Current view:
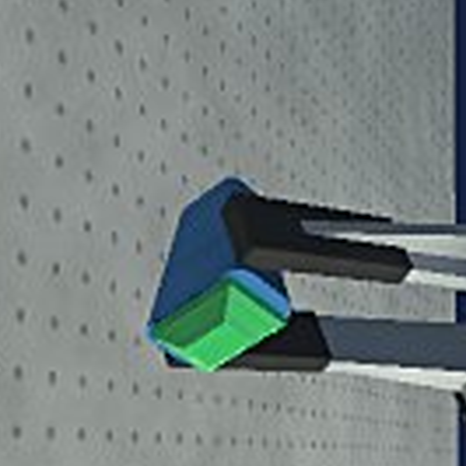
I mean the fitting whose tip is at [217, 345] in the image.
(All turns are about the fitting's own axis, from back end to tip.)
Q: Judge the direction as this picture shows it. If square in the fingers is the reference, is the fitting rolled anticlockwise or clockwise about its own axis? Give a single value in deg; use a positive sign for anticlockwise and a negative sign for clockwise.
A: -20
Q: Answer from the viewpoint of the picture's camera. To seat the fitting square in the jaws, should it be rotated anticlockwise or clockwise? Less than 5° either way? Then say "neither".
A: anticlockwise
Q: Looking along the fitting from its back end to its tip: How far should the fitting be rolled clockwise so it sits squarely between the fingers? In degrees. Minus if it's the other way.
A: 20
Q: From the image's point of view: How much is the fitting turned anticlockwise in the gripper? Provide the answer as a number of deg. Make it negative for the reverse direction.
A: -20
